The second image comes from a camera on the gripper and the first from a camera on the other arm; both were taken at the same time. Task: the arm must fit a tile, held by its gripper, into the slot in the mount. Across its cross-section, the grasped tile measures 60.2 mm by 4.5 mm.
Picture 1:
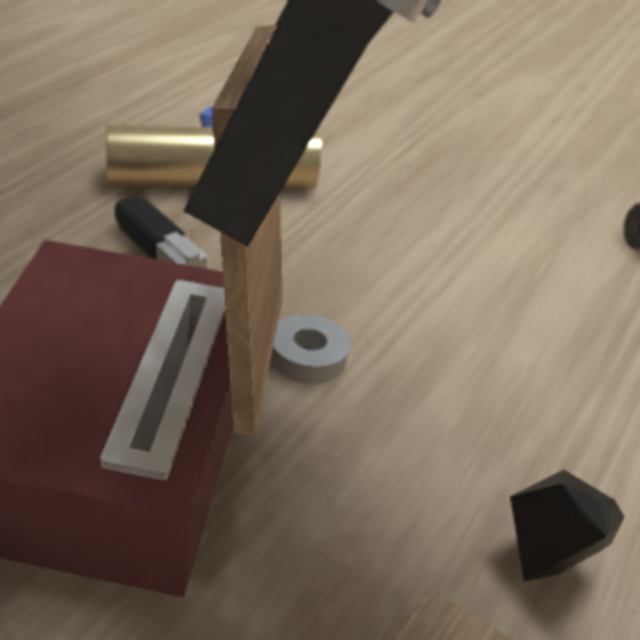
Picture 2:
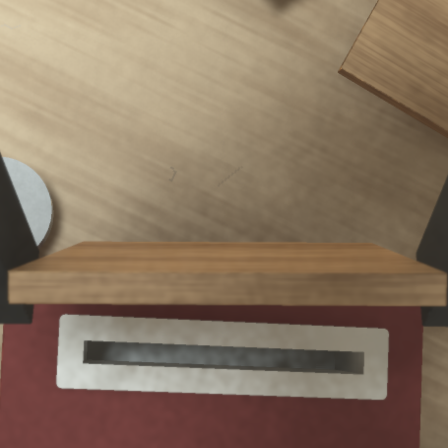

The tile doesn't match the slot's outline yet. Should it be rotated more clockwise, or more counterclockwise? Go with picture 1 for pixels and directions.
It should be rotated more clockwise.
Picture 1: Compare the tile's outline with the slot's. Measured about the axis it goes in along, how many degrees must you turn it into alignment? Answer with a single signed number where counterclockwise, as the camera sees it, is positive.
-3 degrees
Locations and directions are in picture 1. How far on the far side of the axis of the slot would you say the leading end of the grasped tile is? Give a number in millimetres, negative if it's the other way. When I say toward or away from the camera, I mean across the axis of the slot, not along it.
-2.1
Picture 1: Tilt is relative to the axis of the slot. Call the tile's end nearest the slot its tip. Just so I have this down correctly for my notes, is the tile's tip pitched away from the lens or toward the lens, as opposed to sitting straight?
Toward
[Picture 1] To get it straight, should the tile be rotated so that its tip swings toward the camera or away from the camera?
Away from the camera
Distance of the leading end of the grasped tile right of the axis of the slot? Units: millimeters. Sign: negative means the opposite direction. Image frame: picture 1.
21.9
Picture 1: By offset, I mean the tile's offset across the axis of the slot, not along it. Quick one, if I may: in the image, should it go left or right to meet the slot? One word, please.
left
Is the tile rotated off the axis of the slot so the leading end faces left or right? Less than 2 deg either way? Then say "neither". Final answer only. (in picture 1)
Right
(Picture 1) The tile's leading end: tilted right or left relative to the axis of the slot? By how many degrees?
Right, 8 deg
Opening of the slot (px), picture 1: x=172, y=364
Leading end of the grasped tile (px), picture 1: x=261, y=359
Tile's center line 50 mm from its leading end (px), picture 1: x=252, y=157
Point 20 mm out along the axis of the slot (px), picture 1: x=174, y=300
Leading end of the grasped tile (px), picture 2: x=227, y=252
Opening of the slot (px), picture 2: x=225, y=357
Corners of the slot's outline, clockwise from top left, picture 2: x=83, y=340, x=364, y=352, x=363, y=374, x=82, y=363
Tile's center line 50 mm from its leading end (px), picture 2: x=227, y=275
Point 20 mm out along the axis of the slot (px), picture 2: x=238, y=360
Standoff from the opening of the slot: 5.9 mm
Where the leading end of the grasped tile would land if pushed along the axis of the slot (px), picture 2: x=223, y=255
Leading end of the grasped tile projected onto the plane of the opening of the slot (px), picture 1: x=258, y=377
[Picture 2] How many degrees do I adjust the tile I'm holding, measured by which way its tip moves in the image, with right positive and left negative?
-7°
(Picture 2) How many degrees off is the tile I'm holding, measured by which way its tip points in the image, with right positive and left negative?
7°
